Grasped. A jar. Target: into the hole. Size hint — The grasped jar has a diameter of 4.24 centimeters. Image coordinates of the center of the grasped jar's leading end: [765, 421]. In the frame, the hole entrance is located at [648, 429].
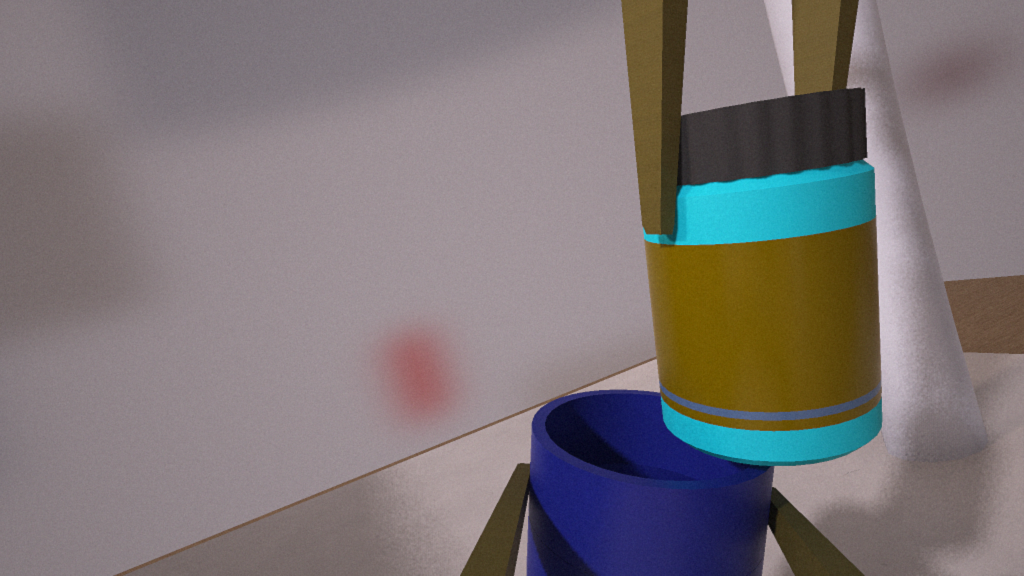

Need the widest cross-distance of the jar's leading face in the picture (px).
197

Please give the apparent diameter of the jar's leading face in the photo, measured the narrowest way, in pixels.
78

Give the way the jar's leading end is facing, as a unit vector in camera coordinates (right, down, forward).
[0.15, 0.97, 0.18]

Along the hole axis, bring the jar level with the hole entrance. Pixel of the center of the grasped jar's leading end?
[763, 444]

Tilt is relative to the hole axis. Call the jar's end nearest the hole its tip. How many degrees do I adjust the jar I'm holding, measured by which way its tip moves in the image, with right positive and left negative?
-9°

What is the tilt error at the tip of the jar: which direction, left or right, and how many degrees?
Right, 9°

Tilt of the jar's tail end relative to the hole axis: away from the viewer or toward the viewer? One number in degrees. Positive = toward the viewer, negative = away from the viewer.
4

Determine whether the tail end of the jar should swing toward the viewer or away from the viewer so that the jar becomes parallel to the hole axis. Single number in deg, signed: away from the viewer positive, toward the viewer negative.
4

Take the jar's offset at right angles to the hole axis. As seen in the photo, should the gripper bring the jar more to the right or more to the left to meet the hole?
It should bring it more to the left.
